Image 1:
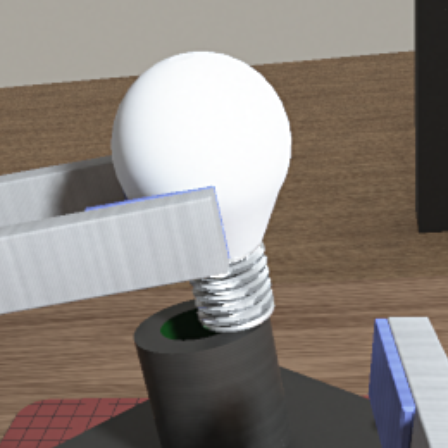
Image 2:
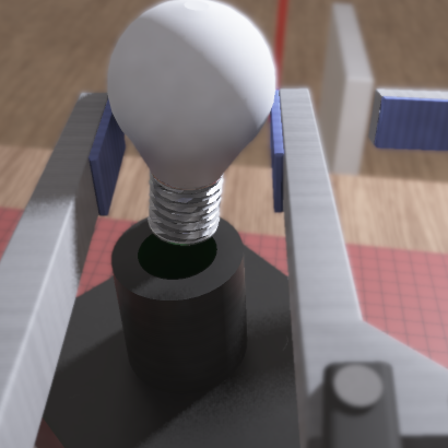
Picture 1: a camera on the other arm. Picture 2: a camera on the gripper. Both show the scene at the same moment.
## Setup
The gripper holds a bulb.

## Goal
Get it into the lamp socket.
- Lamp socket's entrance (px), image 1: (200, 322)
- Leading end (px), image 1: (237, 313)
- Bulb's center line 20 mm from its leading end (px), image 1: (214, 209)
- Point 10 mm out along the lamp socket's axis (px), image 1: (189, 270)
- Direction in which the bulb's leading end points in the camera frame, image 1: [0.20, 0.82, 0.54]
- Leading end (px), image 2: (183, 223)
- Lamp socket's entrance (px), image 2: (177, 251)
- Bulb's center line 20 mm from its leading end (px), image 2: (188, 137)
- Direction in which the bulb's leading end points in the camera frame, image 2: [-0.10, 0.84, 0.53]
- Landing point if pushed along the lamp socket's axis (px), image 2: (183, 226)
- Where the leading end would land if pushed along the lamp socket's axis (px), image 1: (238, 318)
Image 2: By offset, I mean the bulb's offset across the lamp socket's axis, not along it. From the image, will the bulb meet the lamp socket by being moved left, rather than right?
Yes
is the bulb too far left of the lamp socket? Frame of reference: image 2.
no
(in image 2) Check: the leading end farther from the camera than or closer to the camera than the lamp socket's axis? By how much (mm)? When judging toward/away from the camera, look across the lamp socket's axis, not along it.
6.7 mm farther
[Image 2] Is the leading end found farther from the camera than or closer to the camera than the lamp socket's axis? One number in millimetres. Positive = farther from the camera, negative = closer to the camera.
6.7
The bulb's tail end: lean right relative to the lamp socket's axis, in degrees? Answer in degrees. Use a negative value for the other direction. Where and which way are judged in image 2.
7
